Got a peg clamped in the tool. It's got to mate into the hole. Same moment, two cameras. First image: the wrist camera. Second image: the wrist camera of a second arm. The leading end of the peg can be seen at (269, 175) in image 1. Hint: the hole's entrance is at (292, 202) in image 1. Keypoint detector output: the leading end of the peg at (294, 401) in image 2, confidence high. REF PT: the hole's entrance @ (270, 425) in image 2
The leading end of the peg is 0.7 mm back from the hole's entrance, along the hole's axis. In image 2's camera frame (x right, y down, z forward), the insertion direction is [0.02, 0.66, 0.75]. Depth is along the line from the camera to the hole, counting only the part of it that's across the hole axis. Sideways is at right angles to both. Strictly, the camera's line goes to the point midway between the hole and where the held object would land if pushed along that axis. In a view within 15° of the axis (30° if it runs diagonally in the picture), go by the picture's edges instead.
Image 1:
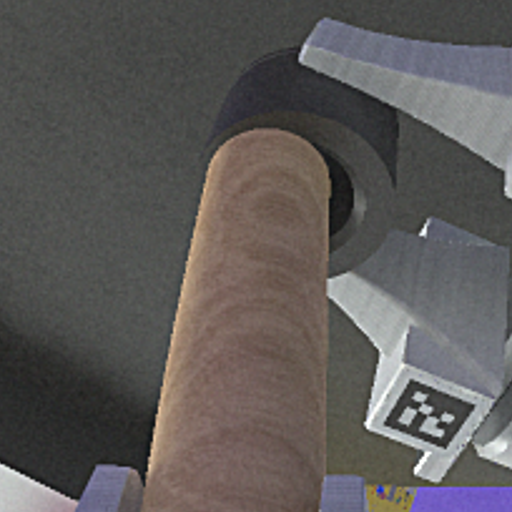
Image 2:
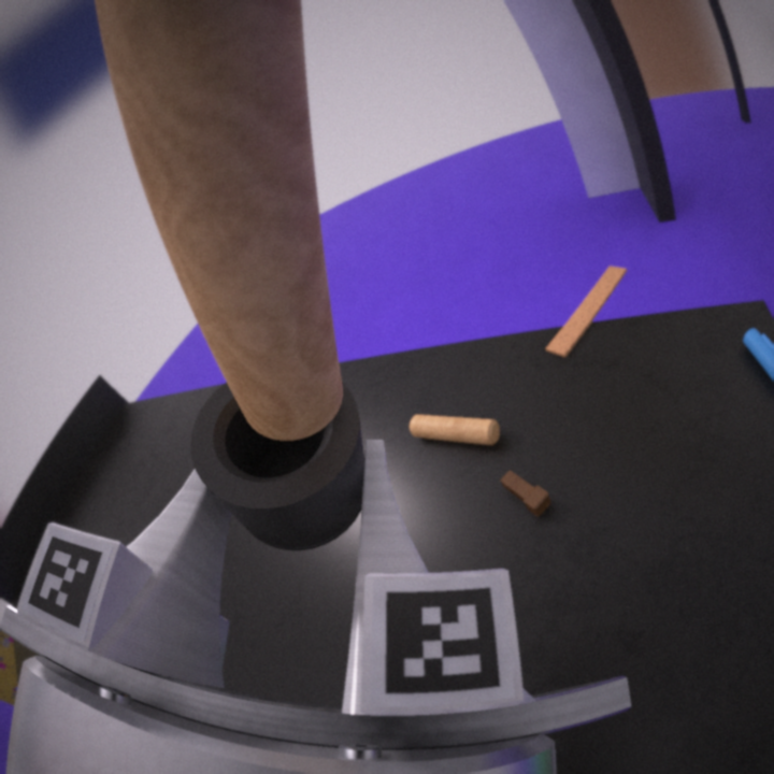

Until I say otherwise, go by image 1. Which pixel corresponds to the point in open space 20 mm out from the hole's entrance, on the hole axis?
(274, 286)
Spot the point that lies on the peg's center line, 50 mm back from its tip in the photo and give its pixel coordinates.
(240, 437)
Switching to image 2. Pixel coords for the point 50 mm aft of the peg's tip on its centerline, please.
(213, 92)
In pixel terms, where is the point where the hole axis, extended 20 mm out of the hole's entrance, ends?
(234, 339)
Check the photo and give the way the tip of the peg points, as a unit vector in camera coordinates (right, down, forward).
[0.00, 0.60, 0.80]
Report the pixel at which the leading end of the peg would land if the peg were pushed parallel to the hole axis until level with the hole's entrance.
(294, 403)
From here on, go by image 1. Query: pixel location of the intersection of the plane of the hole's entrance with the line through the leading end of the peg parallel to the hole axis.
(269, 172)
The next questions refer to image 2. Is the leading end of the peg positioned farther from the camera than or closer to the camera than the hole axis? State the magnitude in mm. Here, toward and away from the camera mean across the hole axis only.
farther, 2.7 mm
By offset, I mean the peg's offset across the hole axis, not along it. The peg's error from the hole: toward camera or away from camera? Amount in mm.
Away from camera, 2.7 mm.
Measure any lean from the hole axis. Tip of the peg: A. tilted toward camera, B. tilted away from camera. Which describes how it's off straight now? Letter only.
B
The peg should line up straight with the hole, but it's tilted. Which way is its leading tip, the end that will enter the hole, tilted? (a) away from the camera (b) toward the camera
a
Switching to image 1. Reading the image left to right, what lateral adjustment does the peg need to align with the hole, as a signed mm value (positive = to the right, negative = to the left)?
+4.3 mm
